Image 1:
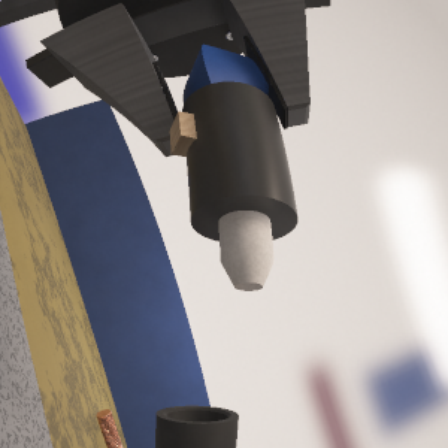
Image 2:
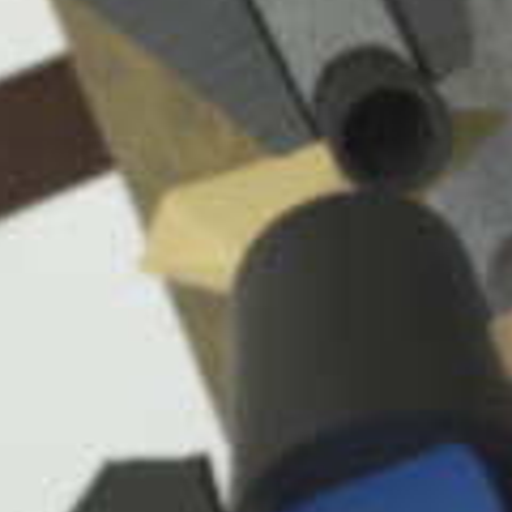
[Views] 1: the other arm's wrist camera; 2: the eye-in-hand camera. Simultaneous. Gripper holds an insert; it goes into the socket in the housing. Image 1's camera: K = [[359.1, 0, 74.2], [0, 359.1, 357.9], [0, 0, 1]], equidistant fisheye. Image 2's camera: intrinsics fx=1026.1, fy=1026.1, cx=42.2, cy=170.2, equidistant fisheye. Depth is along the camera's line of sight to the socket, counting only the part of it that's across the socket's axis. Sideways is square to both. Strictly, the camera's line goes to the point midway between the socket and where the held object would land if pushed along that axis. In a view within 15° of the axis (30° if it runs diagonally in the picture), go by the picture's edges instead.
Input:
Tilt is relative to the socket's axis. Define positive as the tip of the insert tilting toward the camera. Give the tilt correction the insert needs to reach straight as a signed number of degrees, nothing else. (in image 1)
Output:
-9
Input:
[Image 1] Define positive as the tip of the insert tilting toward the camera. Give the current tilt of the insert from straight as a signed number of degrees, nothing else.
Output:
9
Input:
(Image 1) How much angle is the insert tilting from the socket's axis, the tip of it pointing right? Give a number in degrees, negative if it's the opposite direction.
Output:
-1
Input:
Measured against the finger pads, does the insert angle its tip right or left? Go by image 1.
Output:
Left
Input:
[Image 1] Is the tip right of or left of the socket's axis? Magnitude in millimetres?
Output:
Right, 11.6 mm
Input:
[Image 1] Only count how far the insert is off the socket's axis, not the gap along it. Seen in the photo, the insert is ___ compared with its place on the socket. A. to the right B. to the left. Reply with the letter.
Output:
A
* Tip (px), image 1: (248,287)
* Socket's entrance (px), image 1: (197,413)
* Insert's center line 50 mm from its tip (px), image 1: (229,119)
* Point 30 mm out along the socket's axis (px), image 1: (198,280)
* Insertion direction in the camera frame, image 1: [0.01, 1.00, 0.06]
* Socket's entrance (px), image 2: (391,135)
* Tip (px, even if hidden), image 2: (338,228)
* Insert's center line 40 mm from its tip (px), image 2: (380,446)
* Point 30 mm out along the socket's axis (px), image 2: (434,199)
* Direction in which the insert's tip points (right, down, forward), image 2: [0.15, -0.43, 0.89]
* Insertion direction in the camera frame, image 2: [0.15, -0.28, 0.95]
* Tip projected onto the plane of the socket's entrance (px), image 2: (314,161)
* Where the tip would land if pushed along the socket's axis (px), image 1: (246,412)
